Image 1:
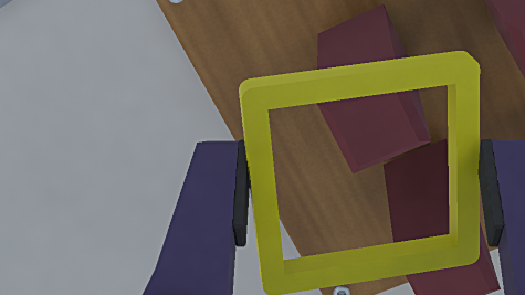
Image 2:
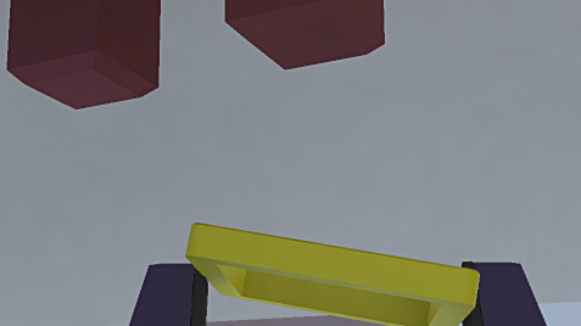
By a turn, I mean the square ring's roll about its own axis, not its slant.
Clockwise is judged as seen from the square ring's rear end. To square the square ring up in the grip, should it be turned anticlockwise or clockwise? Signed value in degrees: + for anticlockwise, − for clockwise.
-4
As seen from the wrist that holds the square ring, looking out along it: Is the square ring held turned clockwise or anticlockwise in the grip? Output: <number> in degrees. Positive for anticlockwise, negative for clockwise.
4
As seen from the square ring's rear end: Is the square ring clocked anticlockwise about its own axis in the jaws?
Yes
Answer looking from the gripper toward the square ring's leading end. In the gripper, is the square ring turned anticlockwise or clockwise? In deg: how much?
Anticlockwise, 4°
